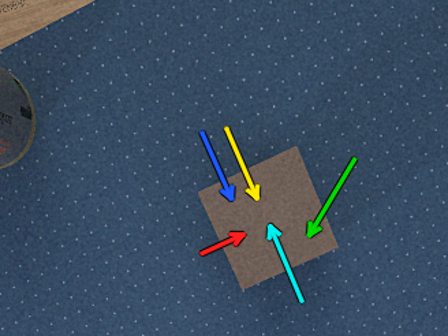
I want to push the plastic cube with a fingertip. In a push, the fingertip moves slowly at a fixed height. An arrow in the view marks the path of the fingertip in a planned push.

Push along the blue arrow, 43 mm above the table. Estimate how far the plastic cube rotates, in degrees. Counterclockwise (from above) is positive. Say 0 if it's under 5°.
25
